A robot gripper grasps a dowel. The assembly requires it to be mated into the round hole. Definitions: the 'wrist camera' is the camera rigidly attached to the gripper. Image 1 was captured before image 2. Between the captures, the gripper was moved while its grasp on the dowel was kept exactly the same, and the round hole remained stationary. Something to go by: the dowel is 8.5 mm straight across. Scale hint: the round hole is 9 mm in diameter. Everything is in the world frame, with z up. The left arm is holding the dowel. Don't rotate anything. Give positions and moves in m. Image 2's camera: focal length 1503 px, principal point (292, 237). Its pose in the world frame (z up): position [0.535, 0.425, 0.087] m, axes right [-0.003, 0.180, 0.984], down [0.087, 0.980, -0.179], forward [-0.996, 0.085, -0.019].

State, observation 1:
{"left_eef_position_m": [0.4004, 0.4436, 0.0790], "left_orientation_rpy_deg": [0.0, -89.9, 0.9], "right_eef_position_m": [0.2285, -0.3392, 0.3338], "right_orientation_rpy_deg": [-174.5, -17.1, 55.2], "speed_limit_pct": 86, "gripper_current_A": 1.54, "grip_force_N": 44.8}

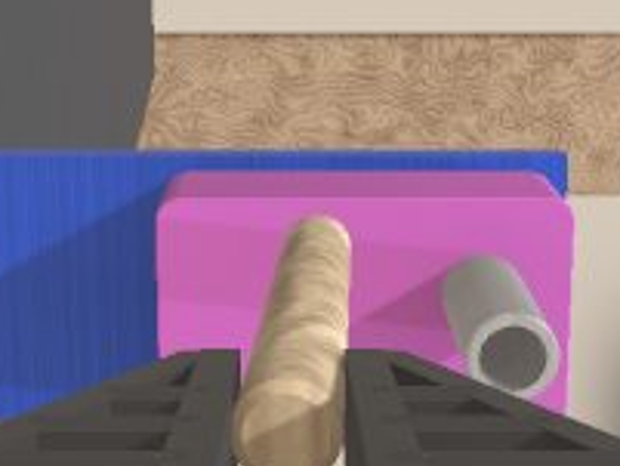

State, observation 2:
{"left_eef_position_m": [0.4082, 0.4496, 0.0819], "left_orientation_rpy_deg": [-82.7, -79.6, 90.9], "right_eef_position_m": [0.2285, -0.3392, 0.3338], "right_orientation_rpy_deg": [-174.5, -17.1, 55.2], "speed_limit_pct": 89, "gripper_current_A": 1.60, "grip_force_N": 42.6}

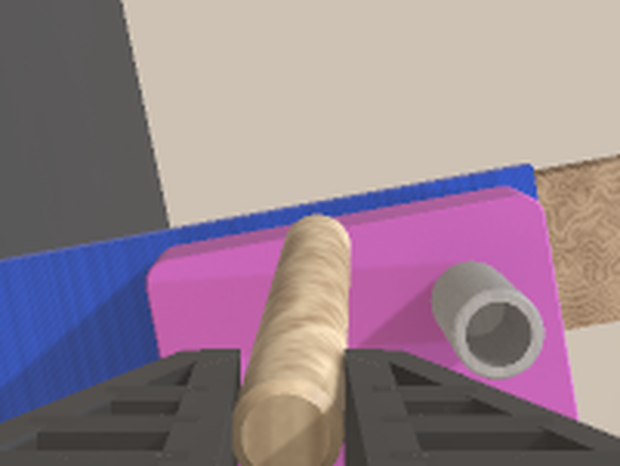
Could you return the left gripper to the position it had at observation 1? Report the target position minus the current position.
[-0.0078, -0.0060, -0.0029]
